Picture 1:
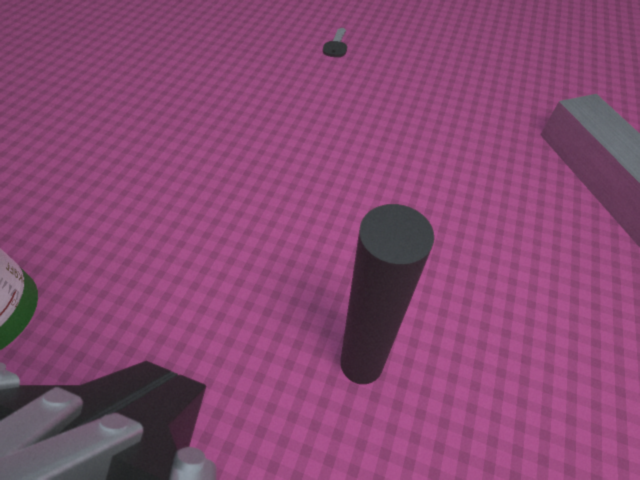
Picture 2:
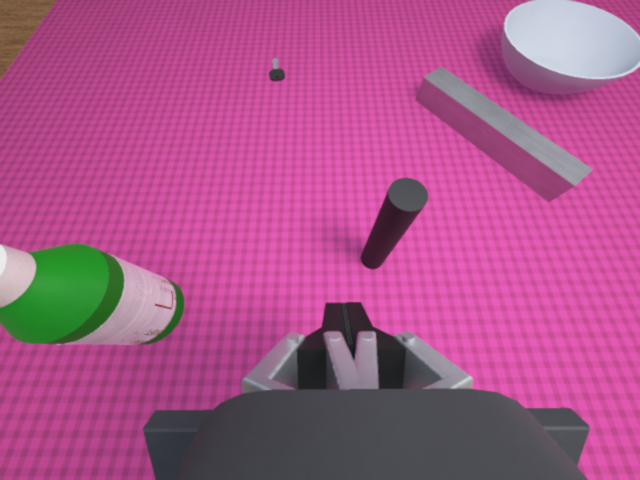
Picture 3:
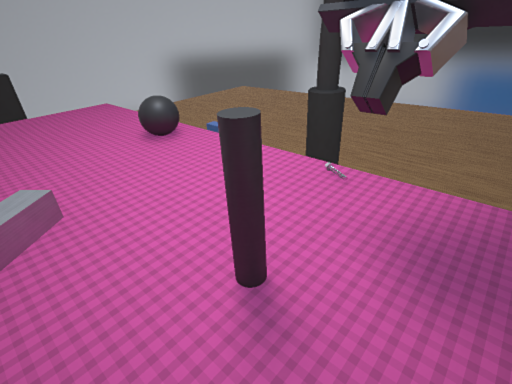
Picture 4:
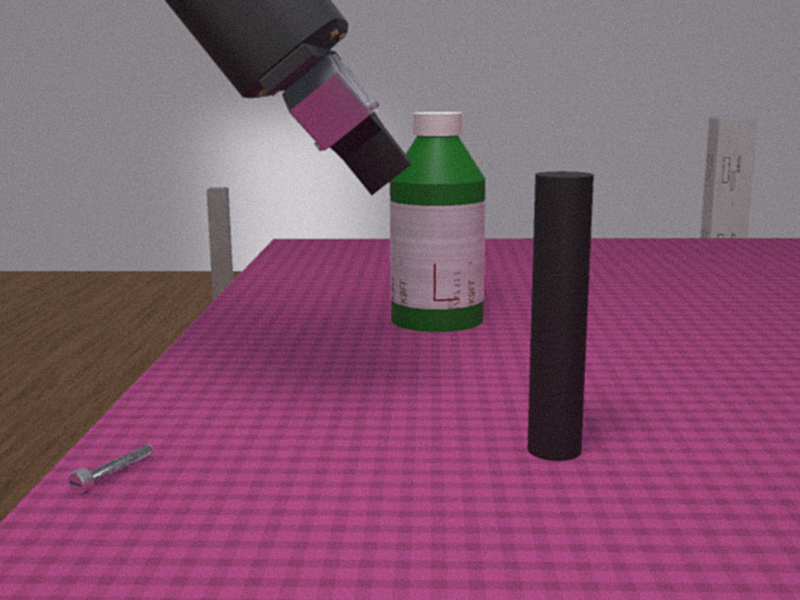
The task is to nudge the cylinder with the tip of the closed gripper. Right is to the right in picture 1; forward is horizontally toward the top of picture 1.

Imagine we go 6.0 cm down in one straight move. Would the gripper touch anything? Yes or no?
No
